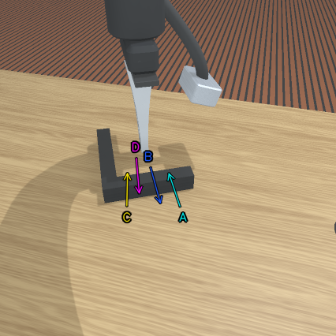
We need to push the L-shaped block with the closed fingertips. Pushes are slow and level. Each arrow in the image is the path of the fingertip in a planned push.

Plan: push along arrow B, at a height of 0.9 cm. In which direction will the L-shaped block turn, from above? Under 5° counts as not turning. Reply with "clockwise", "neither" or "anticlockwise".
clockwise
